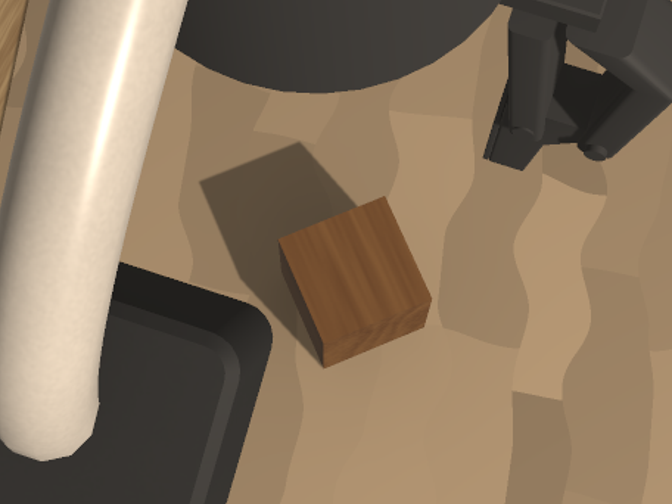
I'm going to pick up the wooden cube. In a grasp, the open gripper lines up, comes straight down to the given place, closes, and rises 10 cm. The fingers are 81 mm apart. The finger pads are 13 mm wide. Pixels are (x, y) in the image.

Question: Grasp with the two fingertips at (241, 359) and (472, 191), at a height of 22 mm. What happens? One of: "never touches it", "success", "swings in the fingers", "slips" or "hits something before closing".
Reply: success
